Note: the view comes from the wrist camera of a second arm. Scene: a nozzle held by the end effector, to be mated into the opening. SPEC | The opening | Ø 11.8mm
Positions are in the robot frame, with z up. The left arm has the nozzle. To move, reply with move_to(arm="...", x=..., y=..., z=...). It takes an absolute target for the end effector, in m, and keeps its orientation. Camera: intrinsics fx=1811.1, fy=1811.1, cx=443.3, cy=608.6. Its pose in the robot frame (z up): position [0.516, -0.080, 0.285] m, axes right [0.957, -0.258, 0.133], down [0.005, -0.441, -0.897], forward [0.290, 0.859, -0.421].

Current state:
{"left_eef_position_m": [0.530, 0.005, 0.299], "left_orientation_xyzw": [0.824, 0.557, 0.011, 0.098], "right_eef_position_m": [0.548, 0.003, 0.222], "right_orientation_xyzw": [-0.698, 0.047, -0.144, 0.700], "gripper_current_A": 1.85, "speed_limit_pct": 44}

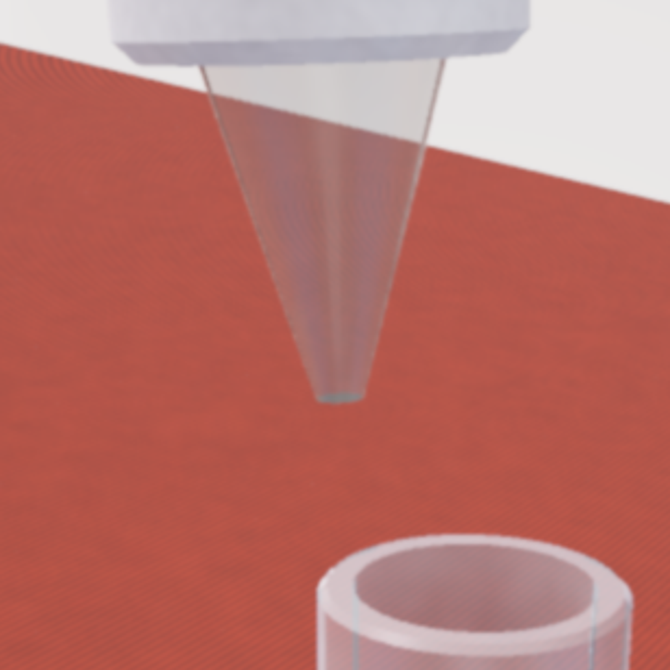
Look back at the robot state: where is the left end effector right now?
[0.530, 0.005, 0.299]
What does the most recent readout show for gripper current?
1.85 A
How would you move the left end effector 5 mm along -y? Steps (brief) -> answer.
Now at [0.530, 0.005, 0.299]
Move by [0.000, -0.005, 0.000]
x: 0.530 + 0.000 = 0.530
y: 0.005 - 0.005 = 0.000
z: 0.299 + 0.000 = 0.299
Answer: move_to(arm="left", x=0.530, y=0.000, z=0.299)
